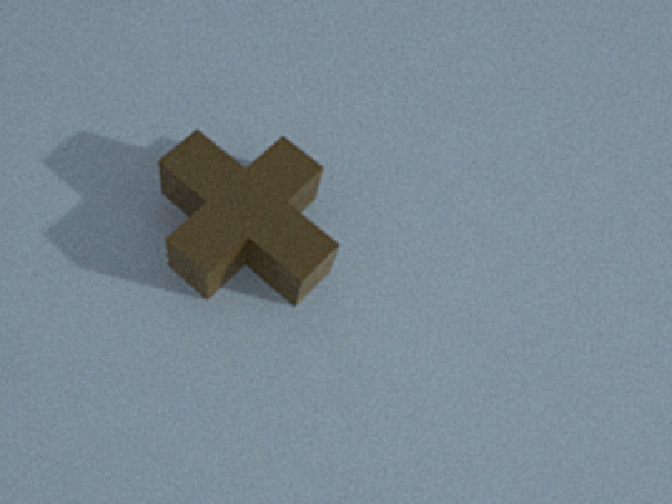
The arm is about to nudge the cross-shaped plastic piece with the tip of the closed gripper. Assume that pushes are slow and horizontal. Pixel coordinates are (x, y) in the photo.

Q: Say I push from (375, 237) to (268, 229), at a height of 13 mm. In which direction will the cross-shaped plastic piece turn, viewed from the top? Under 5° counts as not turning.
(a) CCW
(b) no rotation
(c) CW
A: c
